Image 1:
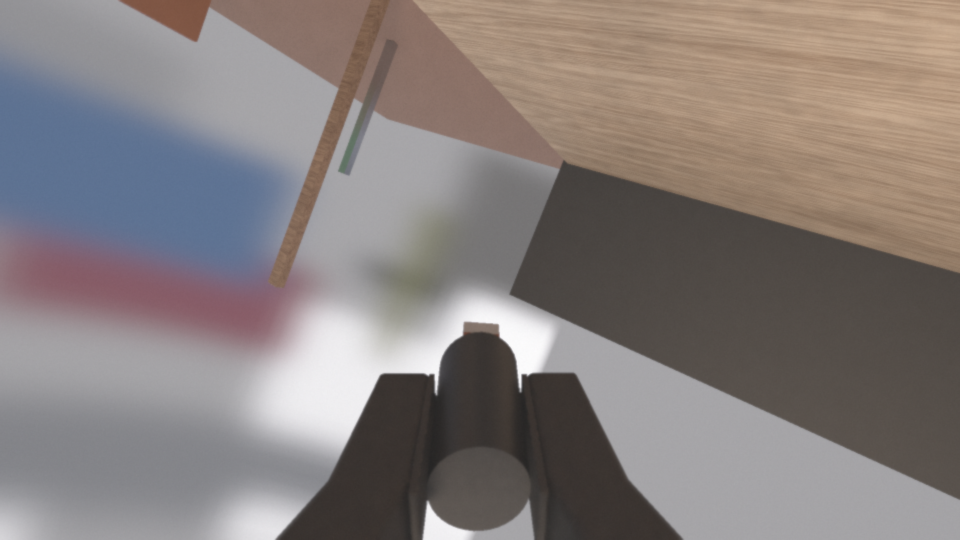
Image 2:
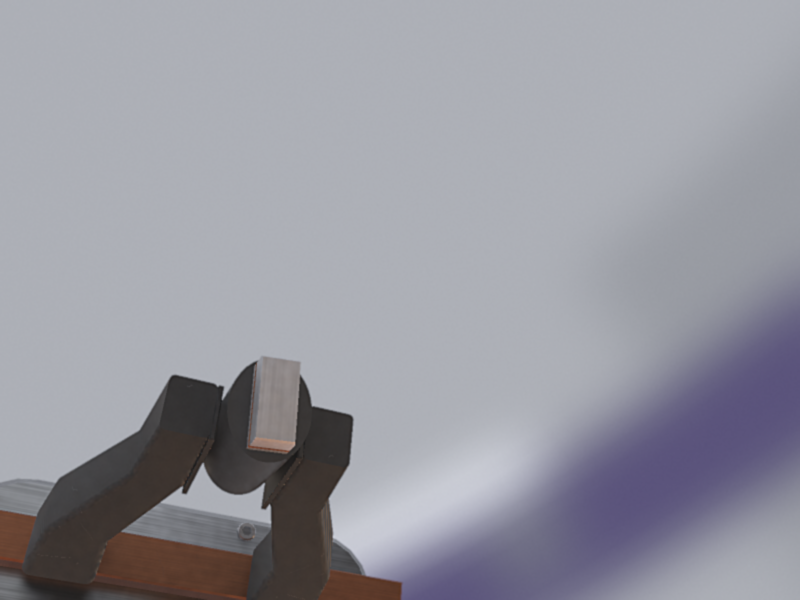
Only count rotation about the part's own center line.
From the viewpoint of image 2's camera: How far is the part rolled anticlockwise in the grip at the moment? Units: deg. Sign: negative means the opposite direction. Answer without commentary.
+5.1

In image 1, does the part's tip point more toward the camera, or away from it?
Away

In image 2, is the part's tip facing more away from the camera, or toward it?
Toward
